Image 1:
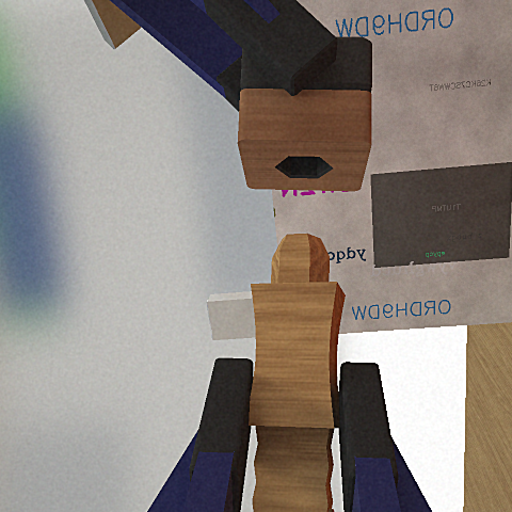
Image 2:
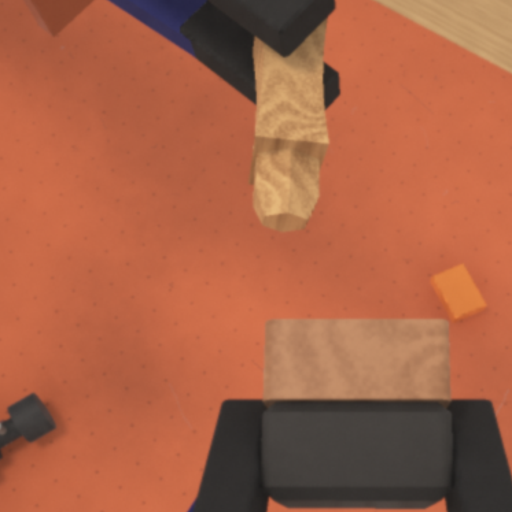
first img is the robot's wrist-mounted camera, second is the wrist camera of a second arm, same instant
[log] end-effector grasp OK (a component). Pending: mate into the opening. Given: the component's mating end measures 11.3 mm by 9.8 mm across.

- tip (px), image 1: (300, 239)
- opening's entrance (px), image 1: (304, 167)
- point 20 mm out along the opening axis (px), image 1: (301, 256)
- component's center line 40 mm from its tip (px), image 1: (294, 451)
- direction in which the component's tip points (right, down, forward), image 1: [0.03, -0.98, 0.17]
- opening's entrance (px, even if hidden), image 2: (356, 344)
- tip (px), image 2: (285, 222)
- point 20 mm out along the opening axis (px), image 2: (356, 221)
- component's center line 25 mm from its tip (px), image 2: (288, 82)
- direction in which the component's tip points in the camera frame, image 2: [0.00, 0.97, -0.24]
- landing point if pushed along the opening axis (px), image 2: (282, 343)
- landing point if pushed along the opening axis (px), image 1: (303, 143)
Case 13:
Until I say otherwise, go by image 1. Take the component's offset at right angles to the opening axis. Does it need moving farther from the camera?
Yes.
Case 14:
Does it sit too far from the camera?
No.
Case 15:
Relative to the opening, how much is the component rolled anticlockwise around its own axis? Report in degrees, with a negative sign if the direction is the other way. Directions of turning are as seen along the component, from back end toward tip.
12
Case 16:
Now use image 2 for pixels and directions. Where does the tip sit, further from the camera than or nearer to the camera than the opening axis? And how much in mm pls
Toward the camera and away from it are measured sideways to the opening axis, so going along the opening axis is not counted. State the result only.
0 mm
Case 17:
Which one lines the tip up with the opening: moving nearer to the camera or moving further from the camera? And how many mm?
0 mm
